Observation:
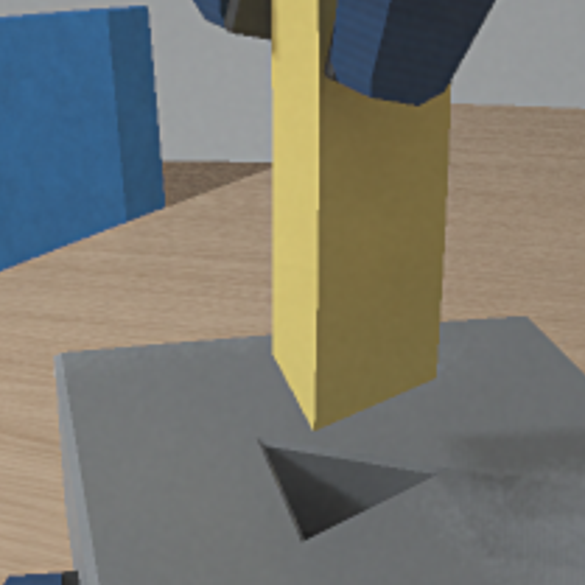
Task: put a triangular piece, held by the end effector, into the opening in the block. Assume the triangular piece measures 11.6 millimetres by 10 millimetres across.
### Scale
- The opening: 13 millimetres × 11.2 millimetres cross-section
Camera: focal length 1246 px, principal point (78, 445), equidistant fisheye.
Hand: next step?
It's lined up and straight, so slide it straight in.
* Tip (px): (341, 386)
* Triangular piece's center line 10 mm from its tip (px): (345, 243)
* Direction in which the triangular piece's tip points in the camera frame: [0.06, 0.88, 0.48]
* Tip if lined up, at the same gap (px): (340, 386)
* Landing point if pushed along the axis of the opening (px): (337, 479)
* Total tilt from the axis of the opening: 0°
